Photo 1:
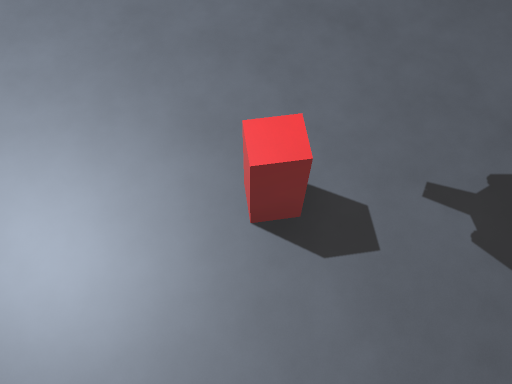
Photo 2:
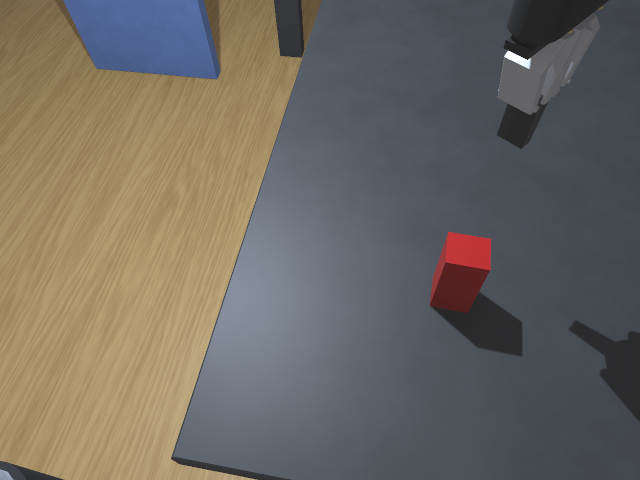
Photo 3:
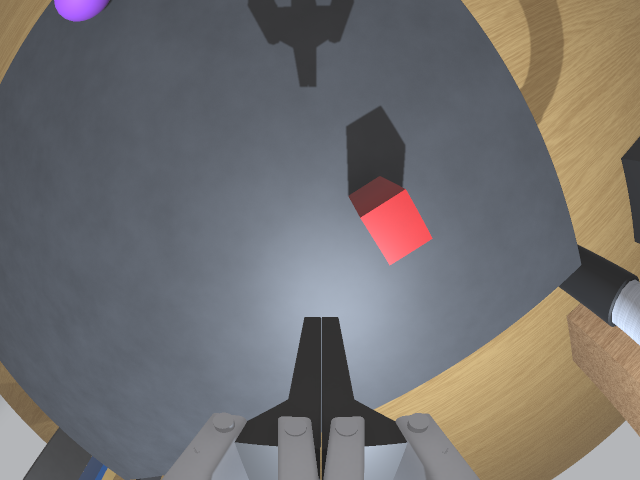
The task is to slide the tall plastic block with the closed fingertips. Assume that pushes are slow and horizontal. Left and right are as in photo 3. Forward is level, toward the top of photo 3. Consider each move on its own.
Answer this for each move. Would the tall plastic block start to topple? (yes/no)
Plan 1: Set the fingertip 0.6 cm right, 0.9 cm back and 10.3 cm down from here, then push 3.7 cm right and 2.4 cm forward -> yes
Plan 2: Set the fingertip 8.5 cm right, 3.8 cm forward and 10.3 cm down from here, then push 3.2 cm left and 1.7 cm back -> yes
